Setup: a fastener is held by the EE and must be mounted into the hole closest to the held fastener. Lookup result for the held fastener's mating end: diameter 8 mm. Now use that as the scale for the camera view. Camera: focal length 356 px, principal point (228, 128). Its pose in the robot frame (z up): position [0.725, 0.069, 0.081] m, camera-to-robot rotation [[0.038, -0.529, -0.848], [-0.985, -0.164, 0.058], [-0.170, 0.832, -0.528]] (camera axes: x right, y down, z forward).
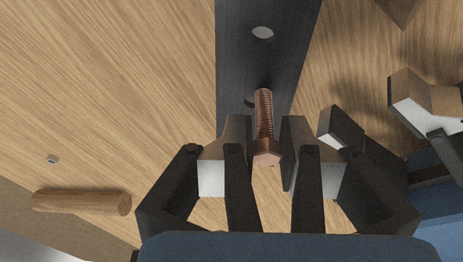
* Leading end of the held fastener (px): (263, 92)
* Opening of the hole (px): (253, 102)
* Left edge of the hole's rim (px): (243, 101)
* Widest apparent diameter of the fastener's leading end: 17 px
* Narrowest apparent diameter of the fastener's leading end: 10 px
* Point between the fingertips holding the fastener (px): (264, 133)
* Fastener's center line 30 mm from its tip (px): (265, 149)
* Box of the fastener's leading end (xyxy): [254, 87, 271, 97]
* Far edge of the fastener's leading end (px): (262, 97)
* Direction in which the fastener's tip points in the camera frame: [0.02, -0.84, 0.53]
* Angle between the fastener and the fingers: 19°
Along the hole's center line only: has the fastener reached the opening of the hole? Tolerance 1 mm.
Yes
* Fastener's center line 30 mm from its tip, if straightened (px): (254, 148)
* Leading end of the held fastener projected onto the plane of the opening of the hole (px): (263, 91)
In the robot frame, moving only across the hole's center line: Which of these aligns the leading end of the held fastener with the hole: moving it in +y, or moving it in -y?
+y
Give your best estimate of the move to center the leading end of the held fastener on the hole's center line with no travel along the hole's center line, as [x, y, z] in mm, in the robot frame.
[-9.8, 3.9, 0.0]
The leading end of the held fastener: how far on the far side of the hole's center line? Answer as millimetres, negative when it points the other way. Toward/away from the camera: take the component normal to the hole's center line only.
-9.8
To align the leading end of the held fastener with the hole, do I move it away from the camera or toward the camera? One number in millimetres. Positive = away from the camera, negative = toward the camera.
9.8
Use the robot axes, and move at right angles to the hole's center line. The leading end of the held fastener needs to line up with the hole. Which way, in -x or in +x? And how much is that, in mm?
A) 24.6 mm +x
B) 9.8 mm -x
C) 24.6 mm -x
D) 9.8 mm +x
B
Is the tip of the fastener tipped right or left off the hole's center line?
Left
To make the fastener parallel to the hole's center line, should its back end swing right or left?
Left
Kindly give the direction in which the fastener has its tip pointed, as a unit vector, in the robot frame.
[-0.01, 0.15, -0.99]
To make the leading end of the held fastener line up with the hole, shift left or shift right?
Left
